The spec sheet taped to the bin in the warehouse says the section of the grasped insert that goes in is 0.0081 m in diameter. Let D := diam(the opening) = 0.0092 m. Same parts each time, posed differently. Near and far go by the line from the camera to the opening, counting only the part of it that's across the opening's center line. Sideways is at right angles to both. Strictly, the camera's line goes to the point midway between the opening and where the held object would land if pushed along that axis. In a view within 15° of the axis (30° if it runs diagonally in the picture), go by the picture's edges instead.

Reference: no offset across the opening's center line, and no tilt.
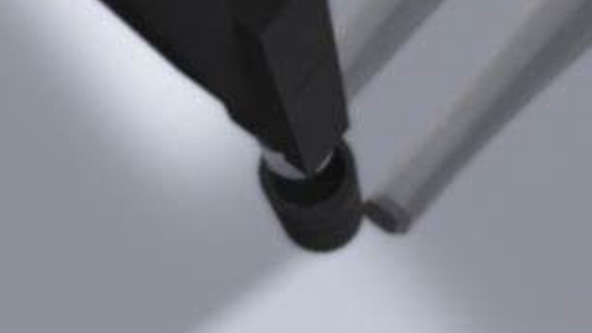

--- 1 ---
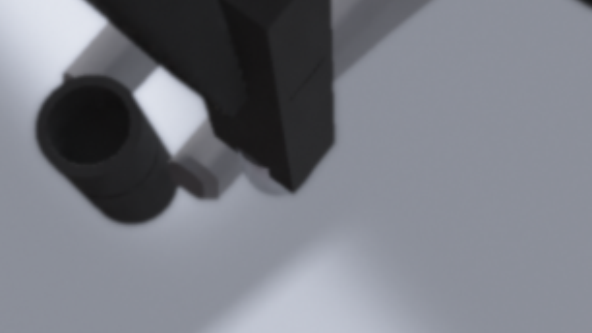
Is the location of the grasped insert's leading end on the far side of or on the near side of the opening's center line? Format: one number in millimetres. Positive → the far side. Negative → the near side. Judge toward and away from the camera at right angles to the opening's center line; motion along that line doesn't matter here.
-14.8
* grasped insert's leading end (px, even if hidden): [279, 161]

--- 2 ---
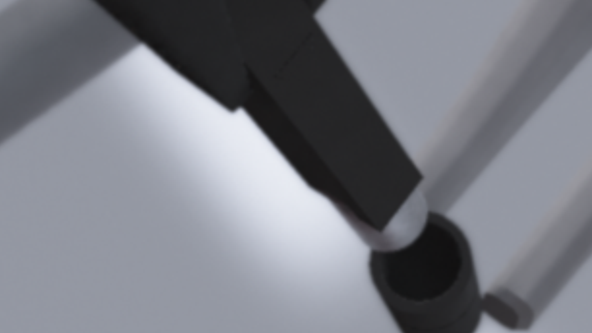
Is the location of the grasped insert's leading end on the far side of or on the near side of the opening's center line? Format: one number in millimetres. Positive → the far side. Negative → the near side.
2.7
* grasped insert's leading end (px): [392, 218]

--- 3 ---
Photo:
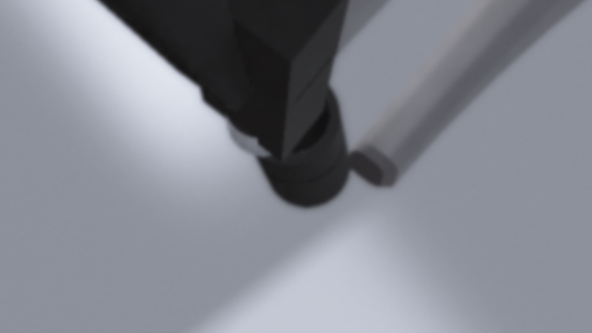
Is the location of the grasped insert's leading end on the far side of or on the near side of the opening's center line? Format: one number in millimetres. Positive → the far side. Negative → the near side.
-2.0
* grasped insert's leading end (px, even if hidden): [262, 121]

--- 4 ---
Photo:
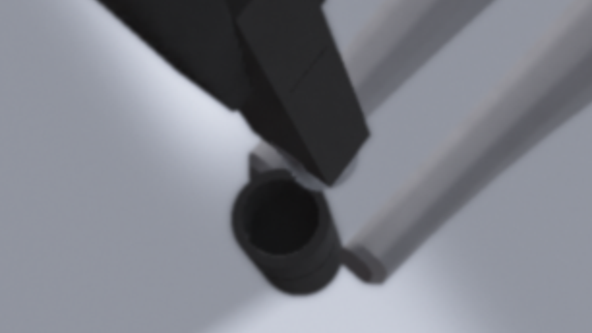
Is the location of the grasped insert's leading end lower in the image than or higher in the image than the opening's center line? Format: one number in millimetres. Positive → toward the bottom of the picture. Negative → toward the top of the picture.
-4.3
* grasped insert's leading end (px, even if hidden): [323, 156]
